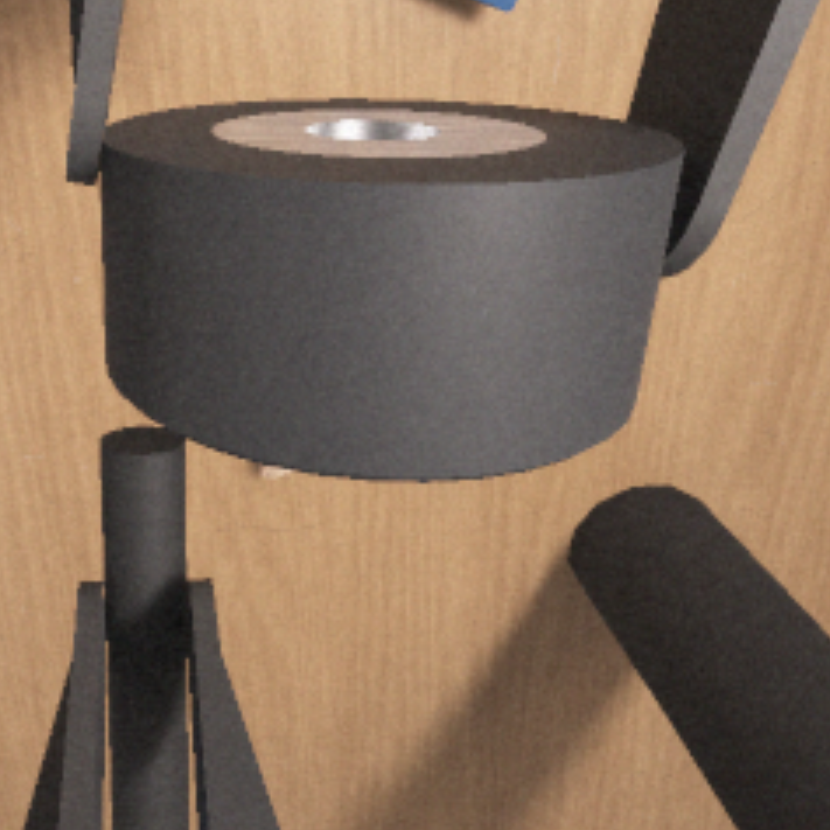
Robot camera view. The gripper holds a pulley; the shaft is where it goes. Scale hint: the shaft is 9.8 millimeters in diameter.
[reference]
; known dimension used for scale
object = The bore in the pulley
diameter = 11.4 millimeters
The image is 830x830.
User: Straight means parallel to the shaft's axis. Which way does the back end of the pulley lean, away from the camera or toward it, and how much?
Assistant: Toward the camera, 7 degrees.

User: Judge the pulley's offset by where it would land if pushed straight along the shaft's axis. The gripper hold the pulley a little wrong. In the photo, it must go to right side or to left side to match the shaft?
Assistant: Left side

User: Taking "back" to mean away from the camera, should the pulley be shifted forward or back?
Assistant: back
